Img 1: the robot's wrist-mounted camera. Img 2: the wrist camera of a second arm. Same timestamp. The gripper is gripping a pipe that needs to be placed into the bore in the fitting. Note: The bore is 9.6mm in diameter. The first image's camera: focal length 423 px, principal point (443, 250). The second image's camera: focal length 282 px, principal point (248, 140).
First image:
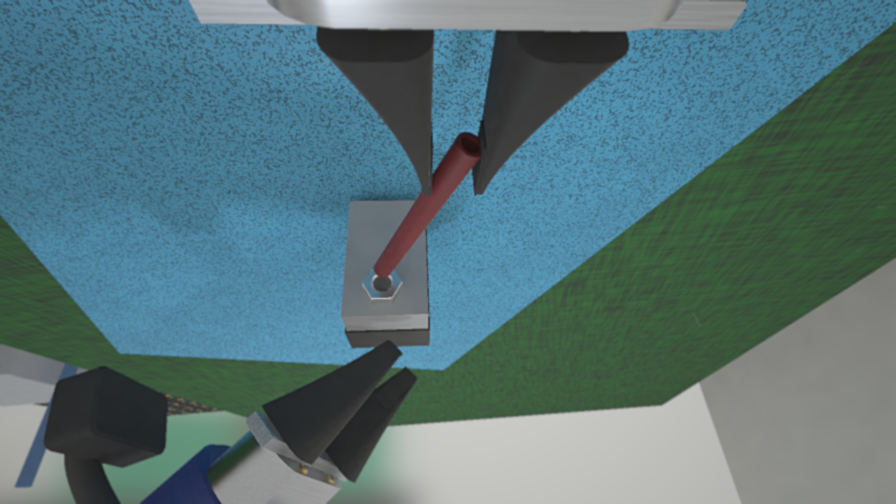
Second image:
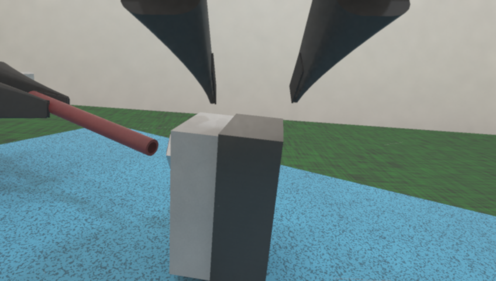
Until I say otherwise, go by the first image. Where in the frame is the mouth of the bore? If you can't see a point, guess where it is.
(382, 282)

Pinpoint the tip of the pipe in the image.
(382, 269)

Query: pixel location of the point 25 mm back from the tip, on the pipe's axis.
(396, 249)

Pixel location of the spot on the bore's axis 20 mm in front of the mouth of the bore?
(378, 263)

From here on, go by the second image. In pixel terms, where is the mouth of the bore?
(173, 148)

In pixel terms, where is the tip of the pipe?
(152, 147)

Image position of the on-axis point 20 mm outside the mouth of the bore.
(136, 144)

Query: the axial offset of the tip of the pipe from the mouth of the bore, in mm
11.9

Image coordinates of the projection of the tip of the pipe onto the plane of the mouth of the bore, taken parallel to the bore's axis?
(174, 150)

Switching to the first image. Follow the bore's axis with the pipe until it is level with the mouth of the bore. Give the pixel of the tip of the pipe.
(384, 280)

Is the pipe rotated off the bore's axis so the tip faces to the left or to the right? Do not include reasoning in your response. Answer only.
left

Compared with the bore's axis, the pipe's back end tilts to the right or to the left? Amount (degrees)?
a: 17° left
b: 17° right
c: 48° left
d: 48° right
b

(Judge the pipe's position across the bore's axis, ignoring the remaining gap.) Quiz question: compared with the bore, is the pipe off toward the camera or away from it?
Away from it

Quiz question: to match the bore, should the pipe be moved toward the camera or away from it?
Toward it

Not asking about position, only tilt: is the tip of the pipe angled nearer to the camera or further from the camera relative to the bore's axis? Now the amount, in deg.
10° further

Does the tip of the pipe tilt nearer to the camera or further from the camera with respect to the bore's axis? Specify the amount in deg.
10° further

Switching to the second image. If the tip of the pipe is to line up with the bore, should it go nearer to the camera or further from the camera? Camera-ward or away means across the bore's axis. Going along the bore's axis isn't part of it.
nearer

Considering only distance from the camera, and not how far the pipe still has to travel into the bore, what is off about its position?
It is too far from the camera

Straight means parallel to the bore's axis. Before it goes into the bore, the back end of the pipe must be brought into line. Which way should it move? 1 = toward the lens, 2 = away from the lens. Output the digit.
1

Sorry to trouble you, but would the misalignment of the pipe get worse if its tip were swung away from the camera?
No
